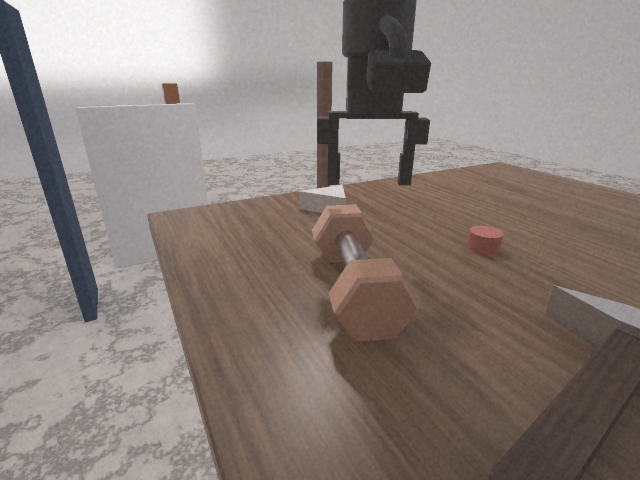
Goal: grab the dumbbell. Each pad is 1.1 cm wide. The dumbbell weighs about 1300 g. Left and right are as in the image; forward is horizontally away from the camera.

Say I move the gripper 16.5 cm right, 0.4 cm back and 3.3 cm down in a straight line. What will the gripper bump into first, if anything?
Nothing
